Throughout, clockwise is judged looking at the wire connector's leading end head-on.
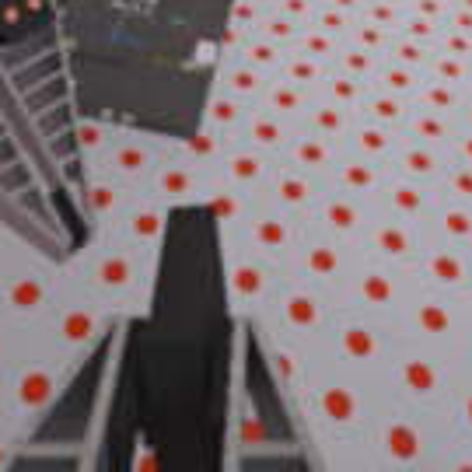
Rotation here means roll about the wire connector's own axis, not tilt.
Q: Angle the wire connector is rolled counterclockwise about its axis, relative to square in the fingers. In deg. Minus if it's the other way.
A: -6.4
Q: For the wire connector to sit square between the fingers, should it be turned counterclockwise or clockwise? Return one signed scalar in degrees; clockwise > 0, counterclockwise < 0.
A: -6.4
